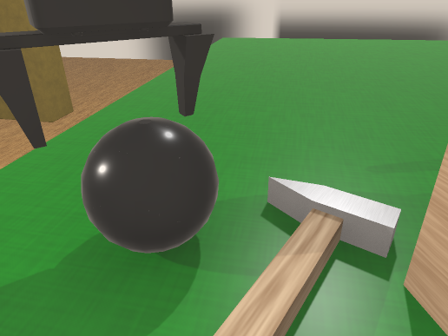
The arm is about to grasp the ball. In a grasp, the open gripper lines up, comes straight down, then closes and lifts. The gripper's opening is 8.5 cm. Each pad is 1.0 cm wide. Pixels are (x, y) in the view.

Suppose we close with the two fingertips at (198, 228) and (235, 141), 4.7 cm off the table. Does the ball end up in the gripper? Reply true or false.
false
